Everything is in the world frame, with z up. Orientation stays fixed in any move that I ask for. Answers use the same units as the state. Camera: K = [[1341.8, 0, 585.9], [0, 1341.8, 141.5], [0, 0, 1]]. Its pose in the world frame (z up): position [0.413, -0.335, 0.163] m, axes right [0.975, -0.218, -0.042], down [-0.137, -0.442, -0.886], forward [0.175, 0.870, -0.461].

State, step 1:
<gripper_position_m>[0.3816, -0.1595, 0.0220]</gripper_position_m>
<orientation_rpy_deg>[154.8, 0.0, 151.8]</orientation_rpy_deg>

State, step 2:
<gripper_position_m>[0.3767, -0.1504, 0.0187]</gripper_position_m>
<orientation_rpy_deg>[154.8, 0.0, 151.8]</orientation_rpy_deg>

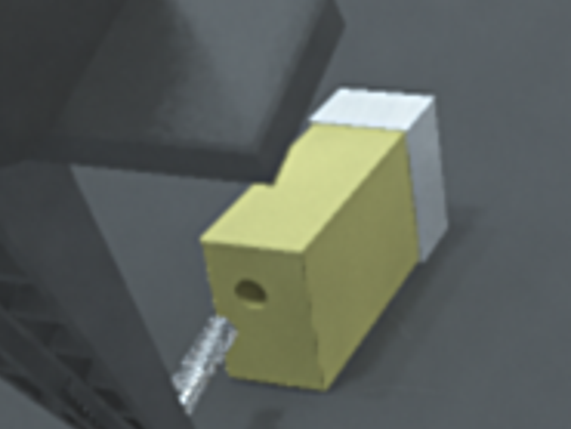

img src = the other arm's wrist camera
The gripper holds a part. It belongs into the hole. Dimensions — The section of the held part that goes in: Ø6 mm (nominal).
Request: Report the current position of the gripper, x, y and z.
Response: [0.3767, -0.1504, 0.0187]
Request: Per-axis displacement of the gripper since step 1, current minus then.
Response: [-0.0049, 0.0091, -0.0033]
